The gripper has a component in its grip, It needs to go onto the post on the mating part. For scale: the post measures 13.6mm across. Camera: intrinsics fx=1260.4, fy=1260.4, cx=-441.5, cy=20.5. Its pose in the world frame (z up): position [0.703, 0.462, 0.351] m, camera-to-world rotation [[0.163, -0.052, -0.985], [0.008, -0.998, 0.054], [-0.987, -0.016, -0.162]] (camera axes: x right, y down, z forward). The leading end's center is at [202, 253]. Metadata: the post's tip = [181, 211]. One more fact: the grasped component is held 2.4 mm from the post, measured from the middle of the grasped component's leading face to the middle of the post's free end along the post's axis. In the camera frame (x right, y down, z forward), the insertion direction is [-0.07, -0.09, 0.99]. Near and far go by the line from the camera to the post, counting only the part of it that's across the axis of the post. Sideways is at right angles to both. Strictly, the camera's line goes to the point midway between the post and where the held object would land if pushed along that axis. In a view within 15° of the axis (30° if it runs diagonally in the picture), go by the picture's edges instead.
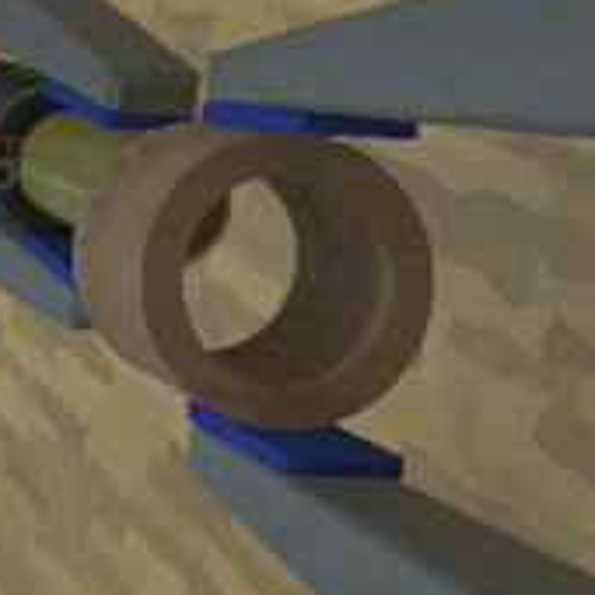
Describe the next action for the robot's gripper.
Swing the component's tail end 5° down in the image and 4° away from the camera, pivoting on its leading end. Move the component 3 mm up in the image and 3 mm toward the camera. Then push it straight on.
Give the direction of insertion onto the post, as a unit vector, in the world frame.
[-0.99, 0.14, -0.09]
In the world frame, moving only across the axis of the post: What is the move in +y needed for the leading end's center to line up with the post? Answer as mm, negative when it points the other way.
4
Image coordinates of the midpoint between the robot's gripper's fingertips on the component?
[244, 262]
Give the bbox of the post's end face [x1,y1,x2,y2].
[138, 167, 224, 255]
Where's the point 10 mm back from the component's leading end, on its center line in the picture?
[258, 271]
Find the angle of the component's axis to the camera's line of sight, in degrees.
30°
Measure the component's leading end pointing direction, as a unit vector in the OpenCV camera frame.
[-0.03, 0.01, 1.00]
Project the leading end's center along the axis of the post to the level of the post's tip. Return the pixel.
[190, 247]
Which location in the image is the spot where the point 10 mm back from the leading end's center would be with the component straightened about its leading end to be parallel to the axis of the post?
[261, 282]
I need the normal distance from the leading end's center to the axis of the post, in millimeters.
4 mm
